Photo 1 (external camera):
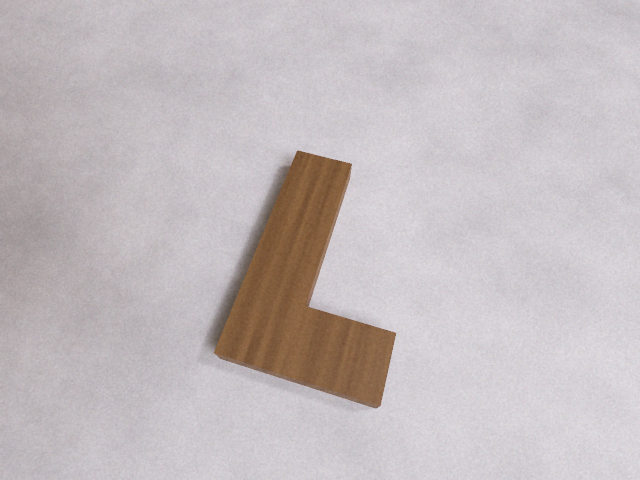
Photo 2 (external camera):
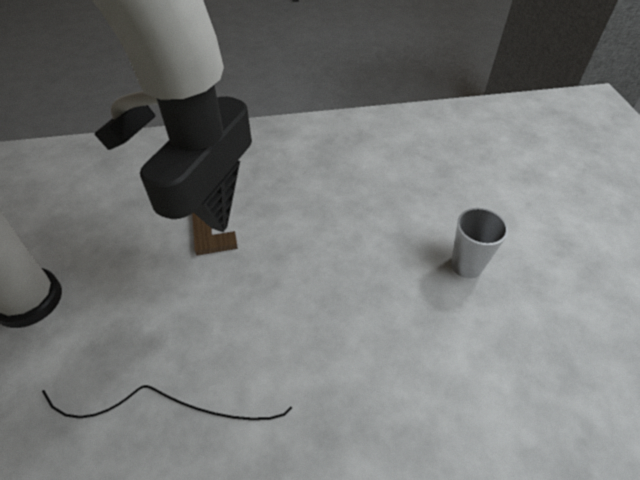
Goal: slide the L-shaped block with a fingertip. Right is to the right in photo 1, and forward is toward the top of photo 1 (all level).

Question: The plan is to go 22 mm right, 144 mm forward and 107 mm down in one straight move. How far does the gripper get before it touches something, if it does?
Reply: All the way
